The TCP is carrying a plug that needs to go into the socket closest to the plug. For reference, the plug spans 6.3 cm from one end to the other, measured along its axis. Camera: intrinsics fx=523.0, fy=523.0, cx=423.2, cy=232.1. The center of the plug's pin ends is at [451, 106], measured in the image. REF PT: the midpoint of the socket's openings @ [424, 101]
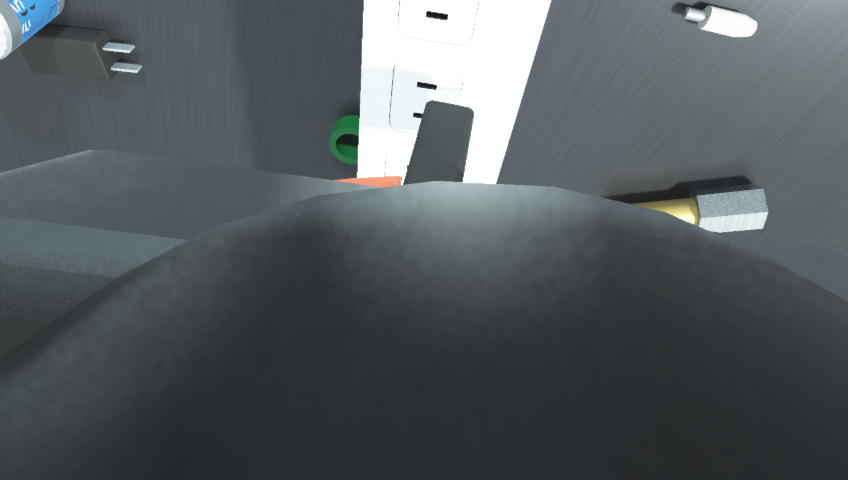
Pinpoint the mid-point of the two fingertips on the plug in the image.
[428, 199]
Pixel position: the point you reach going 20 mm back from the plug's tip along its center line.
[443, 140]
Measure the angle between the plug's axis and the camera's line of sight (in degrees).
34
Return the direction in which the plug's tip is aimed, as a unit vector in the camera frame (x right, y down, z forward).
[0.16, -0.72, 0.67]
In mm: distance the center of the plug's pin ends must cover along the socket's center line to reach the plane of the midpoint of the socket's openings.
1 mm
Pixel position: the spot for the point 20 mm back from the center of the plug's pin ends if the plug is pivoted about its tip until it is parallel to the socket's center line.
[448, 141]
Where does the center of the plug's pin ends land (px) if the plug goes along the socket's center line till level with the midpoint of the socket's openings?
[451, 104]
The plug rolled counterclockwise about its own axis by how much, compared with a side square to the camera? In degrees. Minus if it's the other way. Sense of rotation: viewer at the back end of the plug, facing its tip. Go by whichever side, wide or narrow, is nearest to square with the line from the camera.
2
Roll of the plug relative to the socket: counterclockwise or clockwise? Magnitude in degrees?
0°
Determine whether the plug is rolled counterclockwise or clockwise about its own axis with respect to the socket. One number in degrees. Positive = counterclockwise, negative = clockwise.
0
